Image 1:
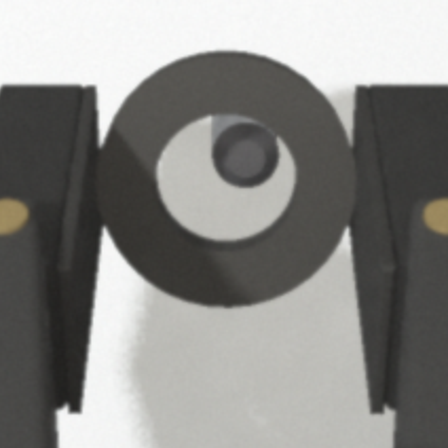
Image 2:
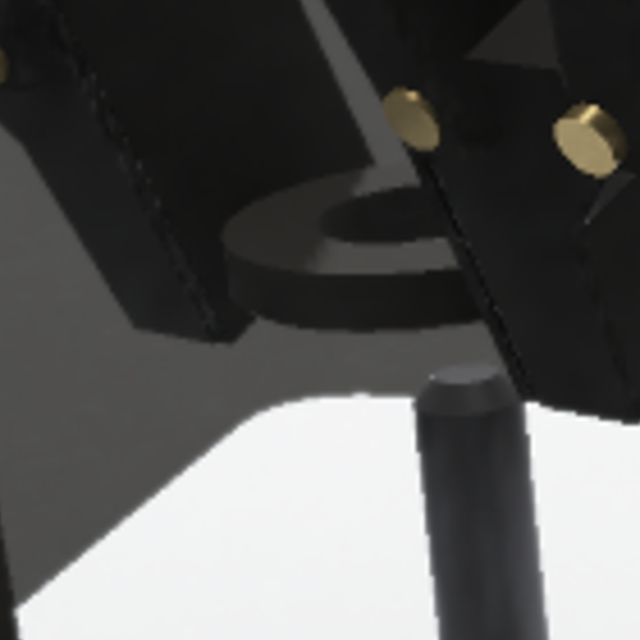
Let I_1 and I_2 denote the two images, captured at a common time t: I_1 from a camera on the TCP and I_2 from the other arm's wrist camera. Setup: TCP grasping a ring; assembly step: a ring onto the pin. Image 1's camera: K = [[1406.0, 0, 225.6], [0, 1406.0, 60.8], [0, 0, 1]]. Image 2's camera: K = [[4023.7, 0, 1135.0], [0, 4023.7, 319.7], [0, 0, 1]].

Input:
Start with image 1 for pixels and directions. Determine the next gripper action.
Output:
It's lined up and straight, so guide it straight on.
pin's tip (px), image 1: [246, 159]
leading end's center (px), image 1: [226, 174]
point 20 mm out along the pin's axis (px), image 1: [250, 204]
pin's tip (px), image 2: [465, 373]
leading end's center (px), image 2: [431, 269]
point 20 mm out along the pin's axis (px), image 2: [438, 110]
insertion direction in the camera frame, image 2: [0.05, 0.95, 0.32]
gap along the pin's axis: 7.6 mm
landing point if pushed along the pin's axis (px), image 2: [442, 367]
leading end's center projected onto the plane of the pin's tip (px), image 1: [225, 158]
